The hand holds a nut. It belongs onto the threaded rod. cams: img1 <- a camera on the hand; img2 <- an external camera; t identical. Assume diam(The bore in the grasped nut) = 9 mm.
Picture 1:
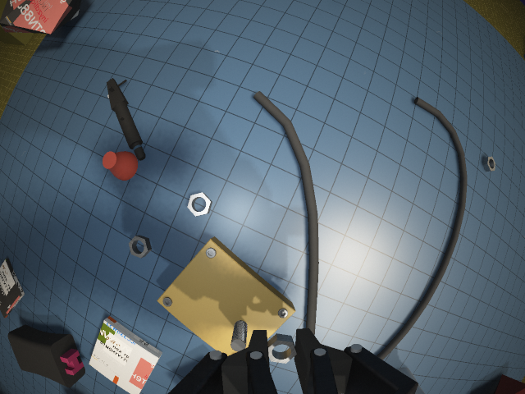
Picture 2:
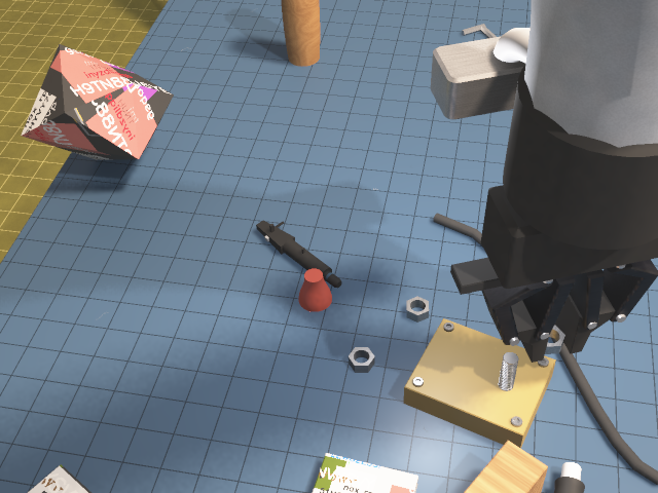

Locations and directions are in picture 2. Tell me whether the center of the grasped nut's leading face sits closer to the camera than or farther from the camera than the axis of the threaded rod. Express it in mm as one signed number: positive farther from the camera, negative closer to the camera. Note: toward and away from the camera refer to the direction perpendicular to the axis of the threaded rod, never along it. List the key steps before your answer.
Picture 2: leading end at (549, 344), threaded rod at (510, 357)
Picture 1: leading end at (280, 344), threaded rod at (238, 345)
Let g be the gap along the axis, d the offset away from picture 2's camera, and s the offset to the right in picture 2
s ≈ 17.0 mm
In picture 2 it looks 10.7 mm out along the axis: 0.62 g + 0.79 d - 0.02 s = 10.7
In picture 1 it looks -2.6 mm out along the axis: 0.52 g - 0.78 d + 0.35 s = -2.6
Solving: g = 2.1 mm, d = 12.3 mm
Answer: 12.3
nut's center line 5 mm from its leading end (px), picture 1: (281, 350)
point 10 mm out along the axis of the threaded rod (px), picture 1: (236, 356)
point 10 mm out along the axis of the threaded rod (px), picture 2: (513, 345)
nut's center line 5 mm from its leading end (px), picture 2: (550, 338)
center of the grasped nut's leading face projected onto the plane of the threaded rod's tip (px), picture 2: (548, 346)
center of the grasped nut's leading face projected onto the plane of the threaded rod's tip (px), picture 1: (280, 342)
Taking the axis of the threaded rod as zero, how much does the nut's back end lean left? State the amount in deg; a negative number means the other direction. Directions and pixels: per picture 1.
3
